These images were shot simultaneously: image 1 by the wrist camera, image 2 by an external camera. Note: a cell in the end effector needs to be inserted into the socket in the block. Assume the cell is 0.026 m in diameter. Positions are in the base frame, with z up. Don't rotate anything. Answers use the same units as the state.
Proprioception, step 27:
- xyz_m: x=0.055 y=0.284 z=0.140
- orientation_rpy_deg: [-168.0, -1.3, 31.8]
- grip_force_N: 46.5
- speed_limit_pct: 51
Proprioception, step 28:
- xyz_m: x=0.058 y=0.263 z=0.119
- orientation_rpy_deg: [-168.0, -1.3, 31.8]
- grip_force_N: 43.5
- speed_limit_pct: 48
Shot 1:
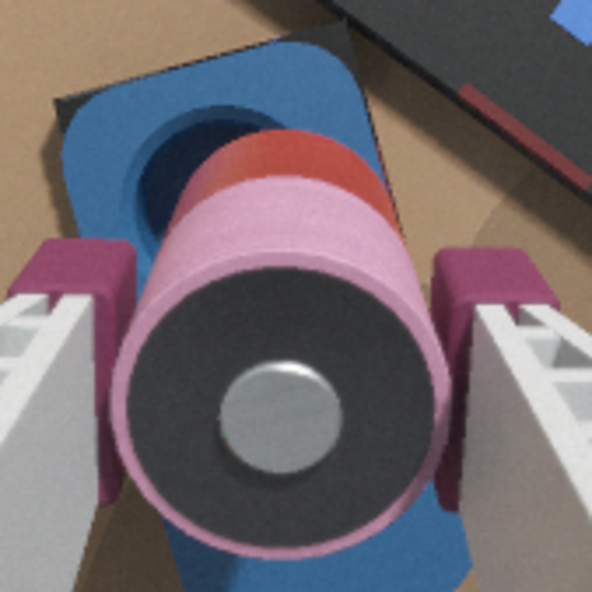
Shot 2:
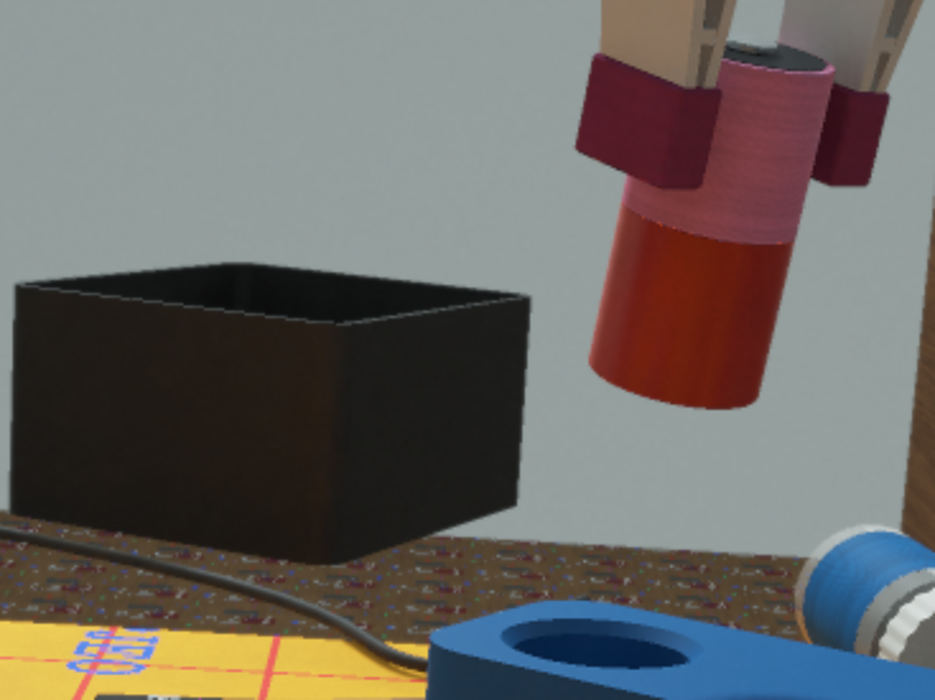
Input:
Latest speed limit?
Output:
48%
